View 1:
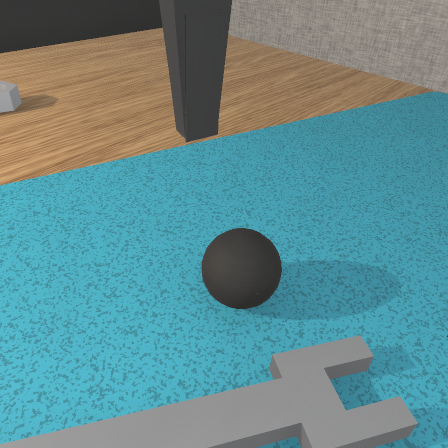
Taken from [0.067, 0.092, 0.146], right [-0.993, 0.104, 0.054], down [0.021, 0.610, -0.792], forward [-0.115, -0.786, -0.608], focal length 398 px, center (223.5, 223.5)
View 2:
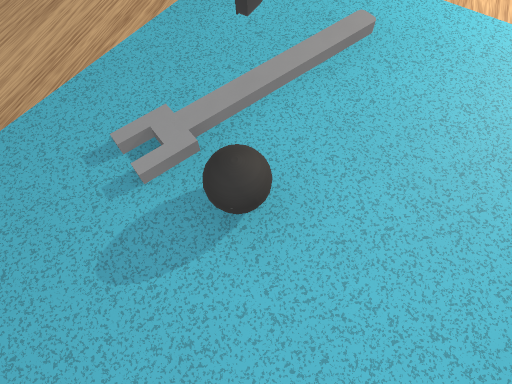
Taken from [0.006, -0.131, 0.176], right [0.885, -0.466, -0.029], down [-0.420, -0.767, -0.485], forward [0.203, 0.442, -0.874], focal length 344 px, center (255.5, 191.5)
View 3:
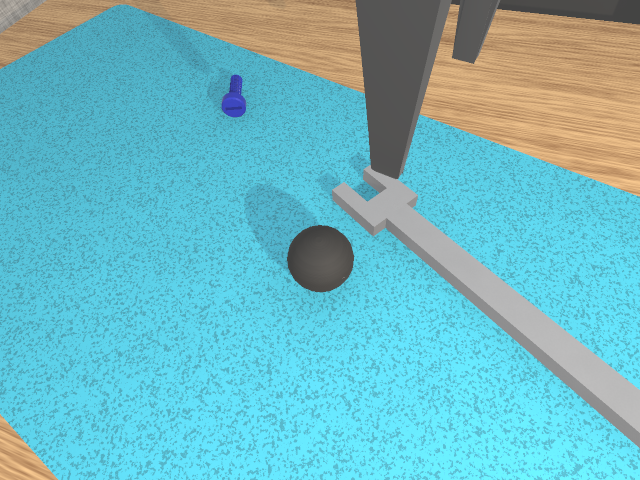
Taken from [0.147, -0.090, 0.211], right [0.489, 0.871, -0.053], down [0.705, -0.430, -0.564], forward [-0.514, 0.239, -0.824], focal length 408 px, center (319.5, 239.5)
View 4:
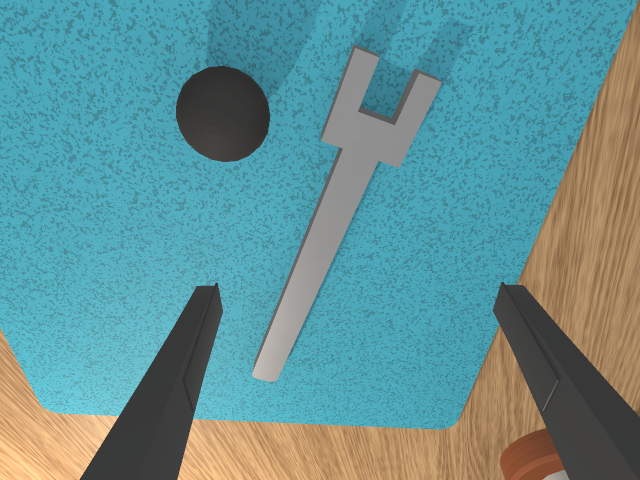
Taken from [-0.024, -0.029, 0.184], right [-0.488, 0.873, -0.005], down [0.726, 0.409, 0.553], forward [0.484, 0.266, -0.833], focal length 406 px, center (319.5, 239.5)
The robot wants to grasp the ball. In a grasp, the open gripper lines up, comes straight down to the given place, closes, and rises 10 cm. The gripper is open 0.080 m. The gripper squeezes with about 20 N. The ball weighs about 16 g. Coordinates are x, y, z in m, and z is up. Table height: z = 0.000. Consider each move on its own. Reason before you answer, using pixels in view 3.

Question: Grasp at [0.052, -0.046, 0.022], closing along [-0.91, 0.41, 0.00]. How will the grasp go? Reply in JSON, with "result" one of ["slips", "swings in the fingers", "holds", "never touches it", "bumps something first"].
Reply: Open fingertips: [316, 219] and [331, 352]
Their height above the table: 0.022 m
Way in: clear.
The fingers overlap it by 0.015 m from their tips.
Width at the pads: 0.035 m
Once gripped, the pads press on it about 10° from head-on.
Weight: about 16 g
Center of mass: [320, 258], 0.001 m horizontally from the middle of where it's gripped
The pads can hold that.
Answer: {"result": "holds"}

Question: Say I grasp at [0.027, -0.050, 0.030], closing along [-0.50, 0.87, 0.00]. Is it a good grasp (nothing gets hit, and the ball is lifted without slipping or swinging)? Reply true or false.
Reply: Open fingertips: [250, 298] and [331, 190]
Their height above the table: 0.030 m
Way in: clear.
The fingers overlap it by 0.005 m from their tips.
They meet a corner or a slope.
That's too steep for friction to hold.
Answer: false

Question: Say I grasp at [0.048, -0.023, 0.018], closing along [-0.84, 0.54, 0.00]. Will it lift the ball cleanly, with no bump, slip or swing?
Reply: Open fingertips: [355, 326] and [356, 202]
Their height above the table: 0.018 m
Way in: clear.
The fingers overlap it by 0.012 m from their tips.
They meet a corner or a slope.
That's too steep for friction to hold.
Answer: No.

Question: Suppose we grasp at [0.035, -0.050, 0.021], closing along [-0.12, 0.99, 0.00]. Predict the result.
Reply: Open fingertips: [239, 301] and [359, 224]
Their height above the table: 0.021 m
Way in: clear.
The fingers overlap it by 0.016 m from their tips.
Width at the pads: 0.036 m
Once gripped, the pads press on it about 10° from head-on.
Weight: about 16 g
Center of mass: [320, 258], 0.004 m horizontally from the middle of where it's gripped
The pads can hold that.
Answer: It's held firmly, and lifts cleanly.

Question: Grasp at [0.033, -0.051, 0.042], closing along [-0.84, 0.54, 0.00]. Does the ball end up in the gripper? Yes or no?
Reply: Open fingertips: [285, 309] and [300, 178]
Their height above the table: 0.042 m
Way in: clear.
Between the pads: nothing. They close 0.007 m short of it.
Answer: No

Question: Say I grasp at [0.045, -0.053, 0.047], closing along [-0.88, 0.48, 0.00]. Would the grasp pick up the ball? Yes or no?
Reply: Open fingertips: [303, 188] and [301, 329]
Their height above the table: 0.047 m
Way in: clear.
Between the pads: nothing. They close 0.010 m short of it.
Answer: No
